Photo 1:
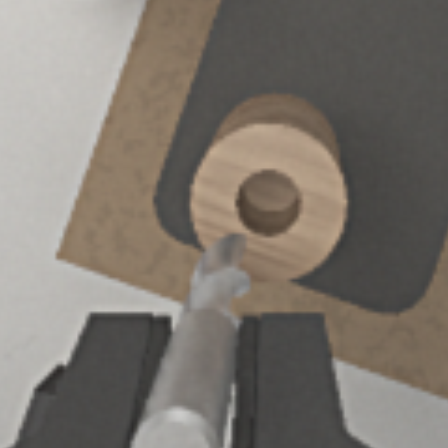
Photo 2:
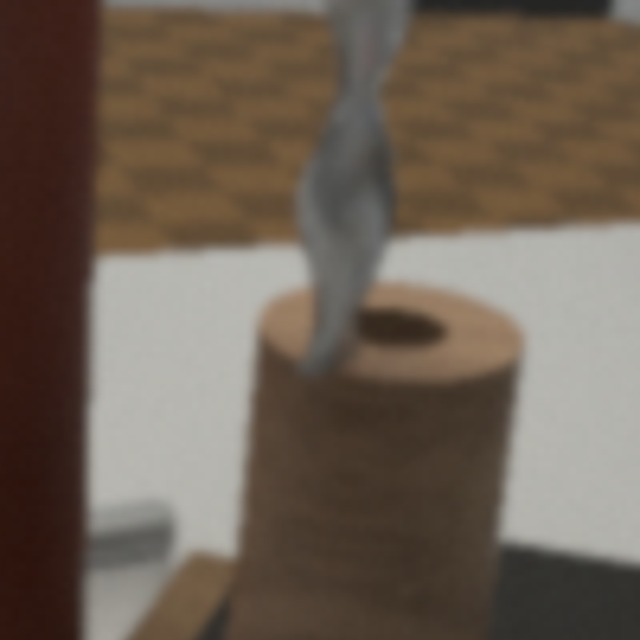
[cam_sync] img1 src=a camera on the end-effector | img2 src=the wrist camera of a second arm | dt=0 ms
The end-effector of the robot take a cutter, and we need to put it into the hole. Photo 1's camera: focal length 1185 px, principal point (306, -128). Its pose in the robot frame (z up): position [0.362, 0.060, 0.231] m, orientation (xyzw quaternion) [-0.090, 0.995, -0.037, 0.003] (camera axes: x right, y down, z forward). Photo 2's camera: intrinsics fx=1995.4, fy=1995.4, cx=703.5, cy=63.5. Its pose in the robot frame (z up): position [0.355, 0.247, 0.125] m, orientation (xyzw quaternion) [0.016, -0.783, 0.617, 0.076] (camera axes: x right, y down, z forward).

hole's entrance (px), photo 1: (268, 203)
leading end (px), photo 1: (228, 256)
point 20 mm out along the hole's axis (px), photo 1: (263, 236)
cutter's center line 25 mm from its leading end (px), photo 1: (214, 309)
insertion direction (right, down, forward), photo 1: [0.00, 0.08, 1.00]
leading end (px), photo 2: (330, 358)
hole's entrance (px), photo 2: (392, 327)
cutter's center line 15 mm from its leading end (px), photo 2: (349, 173)
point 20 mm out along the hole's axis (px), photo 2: (419, 91)
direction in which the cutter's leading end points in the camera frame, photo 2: [-0.14, 0.96, 0.23]
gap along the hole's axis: 0 mm
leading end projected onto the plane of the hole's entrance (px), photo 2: (330, 360)
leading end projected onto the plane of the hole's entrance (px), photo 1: (228, 256)
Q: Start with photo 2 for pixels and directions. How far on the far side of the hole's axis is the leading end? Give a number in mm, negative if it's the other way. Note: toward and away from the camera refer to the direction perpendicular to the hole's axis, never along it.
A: -8
